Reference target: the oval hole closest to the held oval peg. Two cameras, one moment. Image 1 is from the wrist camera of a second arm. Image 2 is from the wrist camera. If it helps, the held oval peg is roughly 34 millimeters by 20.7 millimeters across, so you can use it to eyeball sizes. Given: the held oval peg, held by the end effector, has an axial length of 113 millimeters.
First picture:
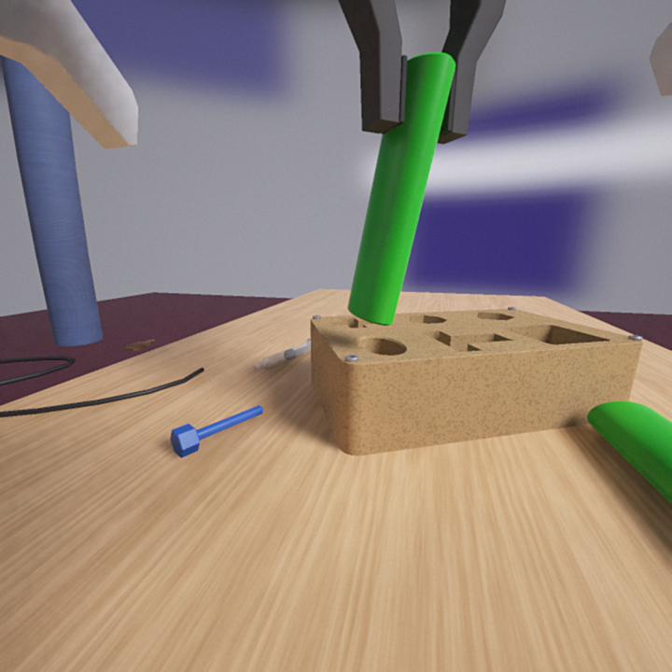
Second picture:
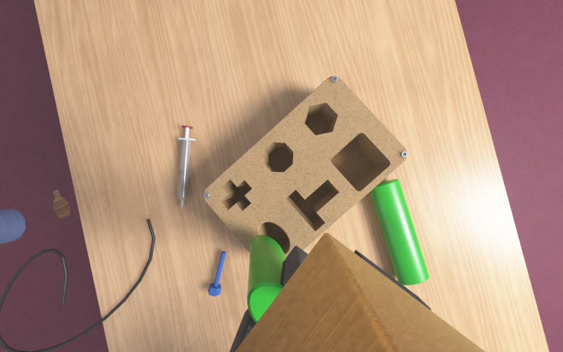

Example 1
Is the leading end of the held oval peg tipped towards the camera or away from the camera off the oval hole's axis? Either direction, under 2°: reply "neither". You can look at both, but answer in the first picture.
neither
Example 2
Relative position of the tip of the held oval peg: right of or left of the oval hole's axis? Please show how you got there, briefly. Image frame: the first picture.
Leading end at (368, 316), oval hole at (380, 344)
Gap along the axis ≈ 16.0 mm
Pushed straight in, it lands at (368, 345)
Its miss has a component of 12.6 px left
Scale that way ≈ 1.84 px/mm
Offset = 12.6 / 1.84 = 6.8 mm
Answer: left
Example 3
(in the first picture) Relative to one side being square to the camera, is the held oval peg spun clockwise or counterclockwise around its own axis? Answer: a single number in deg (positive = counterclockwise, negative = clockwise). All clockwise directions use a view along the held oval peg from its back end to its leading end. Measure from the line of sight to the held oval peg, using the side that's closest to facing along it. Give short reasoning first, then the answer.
Across its leading end, its midline runs from (353, 315) to (383, 318)
Square to the camera, that would run from (352, 313) to (385, 320)
So it's rolled about 32° counterclockwise
Answer: +32
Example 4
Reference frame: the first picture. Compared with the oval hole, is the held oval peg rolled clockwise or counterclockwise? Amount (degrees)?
11° counterclockwise
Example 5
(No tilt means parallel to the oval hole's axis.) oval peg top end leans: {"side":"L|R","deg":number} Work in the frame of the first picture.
{"side":"R","deg":11}
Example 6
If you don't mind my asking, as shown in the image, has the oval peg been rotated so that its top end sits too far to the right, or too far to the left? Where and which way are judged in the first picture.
Its top end sits 11° too far to the right.
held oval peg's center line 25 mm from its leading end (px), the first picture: (379, 269)
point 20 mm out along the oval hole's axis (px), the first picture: (382, 308)
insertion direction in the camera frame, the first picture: [0.00, 0.97, 0.26]
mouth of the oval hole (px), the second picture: (274, 238)
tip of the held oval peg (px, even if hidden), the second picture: (267, 248)
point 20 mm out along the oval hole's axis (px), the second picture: (272, 244)
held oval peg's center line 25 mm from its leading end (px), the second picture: (268, 256)
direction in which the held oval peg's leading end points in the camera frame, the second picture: [-0.12, 0.08, 0.99]
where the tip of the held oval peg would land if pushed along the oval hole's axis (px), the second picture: (268, 243)
